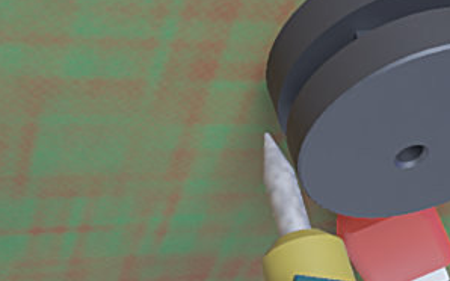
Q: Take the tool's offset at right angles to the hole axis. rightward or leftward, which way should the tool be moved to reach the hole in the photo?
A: rightward
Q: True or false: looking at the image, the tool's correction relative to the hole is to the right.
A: True
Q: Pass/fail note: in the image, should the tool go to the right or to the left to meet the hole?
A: To the right
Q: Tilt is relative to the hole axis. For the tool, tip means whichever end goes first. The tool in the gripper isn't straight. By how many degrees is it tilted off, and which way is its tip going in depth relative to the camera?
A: 6°, tip toward the camera
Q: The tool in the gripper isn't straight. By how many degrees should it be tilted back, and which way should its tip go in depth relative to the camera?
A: 6°, tip away from the camera
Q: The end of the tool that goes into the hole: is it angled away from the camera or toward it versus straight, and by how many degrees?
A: Toward the camera, 6°
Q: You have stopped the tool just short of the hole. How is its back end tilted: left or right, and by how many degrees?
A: Left, 2°
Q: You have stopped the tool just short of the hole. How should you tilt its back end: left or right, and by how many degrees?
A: Right, 2°
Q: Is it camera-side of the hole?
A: Yes.
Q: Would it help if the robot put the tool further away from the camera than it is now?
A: Yes
